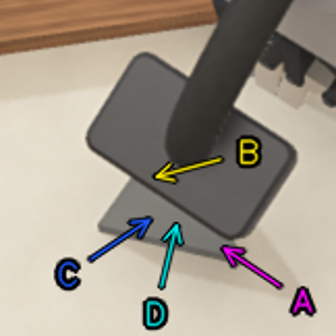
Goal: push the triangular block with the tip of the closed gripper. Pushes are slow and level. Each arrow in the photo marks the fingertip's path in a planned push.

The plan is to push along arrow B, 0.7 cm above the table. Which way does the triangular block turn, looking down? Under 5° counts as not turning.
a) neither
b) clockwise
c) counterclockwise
c
